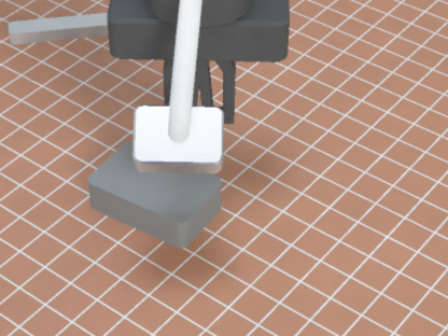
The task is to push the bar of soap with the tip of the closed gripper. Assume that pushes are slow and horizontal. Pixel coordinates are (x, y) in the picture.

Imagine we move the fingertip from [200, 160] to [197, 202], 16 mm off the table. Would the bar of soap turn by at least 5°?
Yes.
